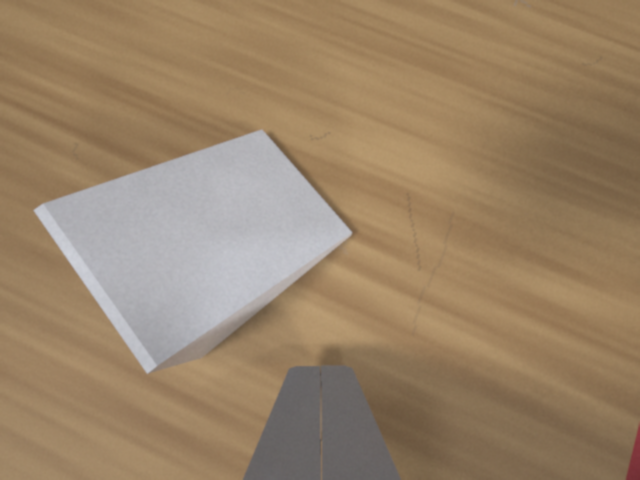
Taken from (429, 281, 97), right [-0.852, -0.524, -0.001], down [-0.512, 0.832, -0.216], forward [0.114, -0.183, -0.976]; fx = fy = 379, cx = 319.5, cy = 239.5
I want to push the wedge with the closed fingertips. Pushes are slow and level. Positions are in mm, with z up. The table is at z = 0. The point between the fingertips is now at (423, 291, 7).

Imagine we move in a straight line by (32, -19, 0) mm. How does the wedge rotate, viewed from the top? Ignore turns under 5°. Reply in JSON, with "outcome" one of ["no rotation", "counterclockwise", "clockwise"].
{"outcome": "counterclockwise"}

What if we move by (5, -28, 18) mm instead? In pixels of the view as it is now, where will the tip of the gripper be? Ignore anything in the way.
(374, 247)

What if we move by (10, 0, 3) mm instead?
(282, 355)
